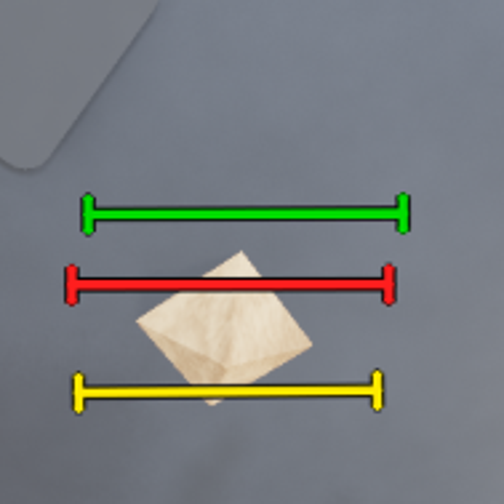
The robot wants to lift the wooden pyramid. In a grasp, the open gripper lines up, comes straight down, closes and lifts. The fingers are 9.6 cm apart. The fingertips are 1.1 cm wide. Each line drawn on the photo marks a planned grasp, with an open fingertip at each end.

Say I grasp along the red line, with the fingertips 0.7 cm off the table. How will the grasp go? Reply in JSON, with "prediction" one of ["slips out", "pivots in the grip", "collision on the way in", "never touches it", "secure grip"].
{"prediction": "slips out"}
